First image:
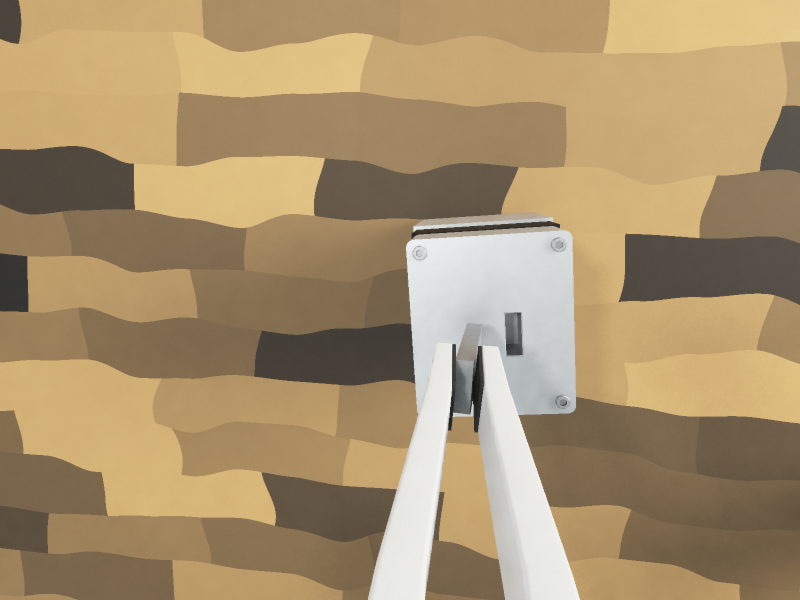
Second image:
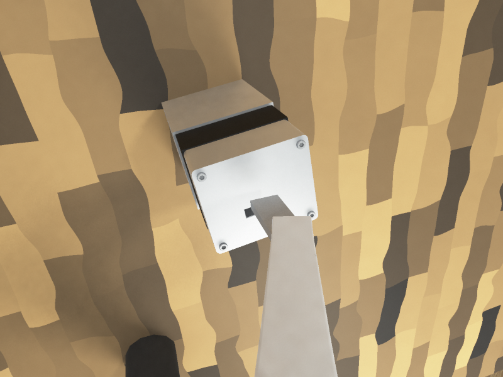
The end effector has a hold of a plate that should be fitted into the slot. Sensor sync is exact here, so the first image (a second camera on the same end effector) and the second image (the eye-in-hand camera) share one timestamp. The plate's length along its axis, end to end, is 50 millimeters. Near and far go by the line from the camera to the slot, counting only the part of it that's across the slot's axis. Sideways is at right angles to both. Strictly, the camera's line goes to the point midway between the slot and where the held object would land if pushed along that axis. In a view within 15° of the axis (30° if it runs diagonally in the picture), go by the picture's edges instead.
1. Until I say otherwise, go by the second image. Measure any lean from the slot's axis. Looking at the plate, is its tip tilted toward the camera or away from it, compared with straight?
away
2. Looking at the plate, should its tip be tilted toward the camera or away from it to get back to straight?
toward
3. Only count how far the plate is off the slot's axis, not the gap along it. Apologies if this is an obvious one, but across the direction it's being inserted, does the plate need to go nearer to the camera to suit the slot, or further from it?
further
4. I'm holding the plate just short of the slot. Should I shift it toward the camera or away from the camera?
I should shift it away from the camera.
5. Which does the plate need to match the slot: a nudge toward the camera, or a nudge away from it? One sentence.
It needs a nudge away from the camera.
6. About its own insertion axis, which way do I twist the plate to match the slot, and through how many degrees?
Counterclockwise, through 7 degrees.
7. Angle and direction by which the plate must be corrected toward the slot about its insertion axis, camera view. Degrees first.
7° counterclockwise
